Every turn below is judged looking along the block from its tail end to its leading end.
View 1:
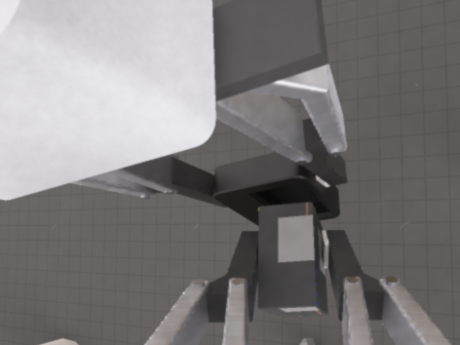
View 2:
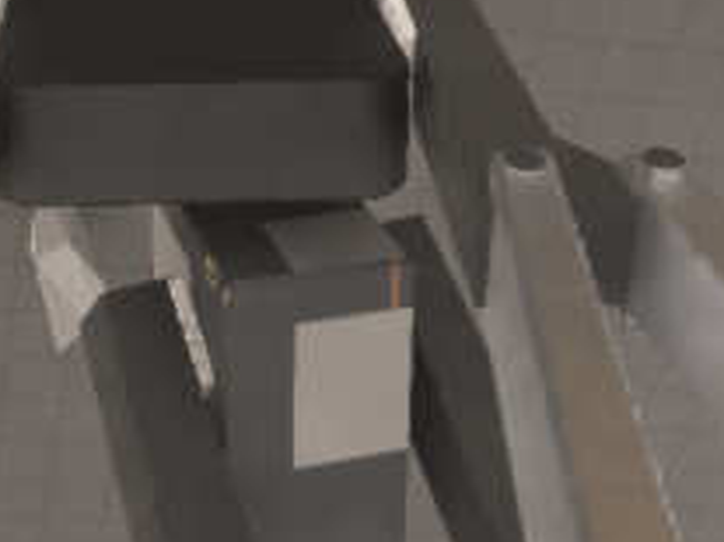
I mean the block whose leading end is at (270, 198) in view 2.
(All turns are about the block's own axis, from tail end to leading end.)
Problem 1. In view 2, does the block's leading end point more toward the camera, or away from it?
toward
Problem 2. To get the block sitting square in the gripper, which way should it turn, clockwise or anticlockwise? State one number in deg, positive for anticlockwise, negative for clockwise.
-12.0
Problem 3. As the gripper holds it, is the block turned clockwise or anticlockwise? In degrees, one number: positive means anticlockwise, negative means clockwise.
12.0
